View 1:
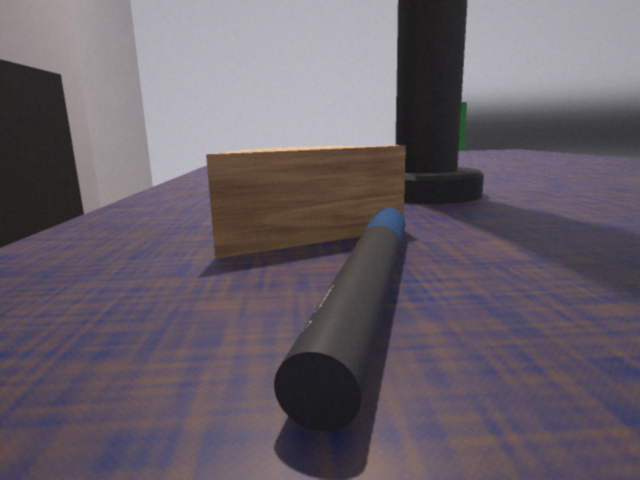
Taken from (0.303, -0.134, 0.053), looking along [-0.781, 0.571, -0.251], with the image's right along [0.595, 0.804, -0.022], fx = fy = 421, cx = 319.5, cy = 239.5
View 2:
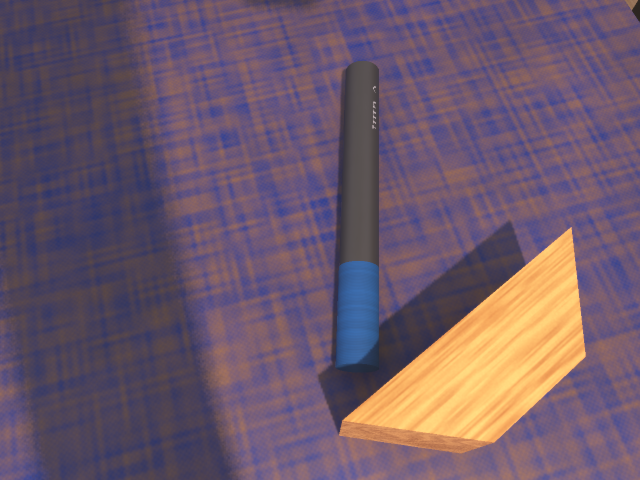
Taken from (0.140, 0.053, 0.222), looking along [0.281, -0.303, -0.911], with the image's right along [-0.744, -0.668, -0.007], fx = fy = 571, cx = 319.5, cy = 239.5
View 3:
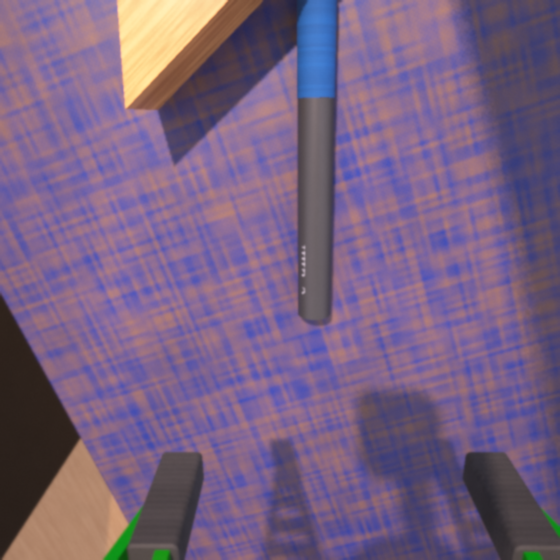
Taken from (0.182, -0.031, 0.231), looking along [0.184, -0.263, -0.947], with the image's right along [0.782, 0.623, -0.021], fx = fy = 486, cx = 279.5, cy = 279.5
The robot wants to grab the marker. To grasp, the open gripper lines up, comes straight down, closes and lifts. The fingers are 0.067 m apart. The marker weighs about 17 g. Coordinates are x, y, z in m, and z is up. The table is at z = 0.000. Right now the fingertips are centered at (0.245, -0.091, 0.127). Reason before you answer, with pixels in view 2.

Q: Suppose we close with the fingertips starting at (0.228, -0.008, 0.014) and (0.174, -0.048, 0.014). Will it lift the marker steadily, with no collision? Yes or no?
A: Open fingertips: (264, 218) and (429, 231)
Their height above the table: 0.014 m
Way in: clear.
The fingers overlap it by 0.002 m from their tips.
They meet a corner or a slope.
That's too steep for friction to hold.
Answer: No
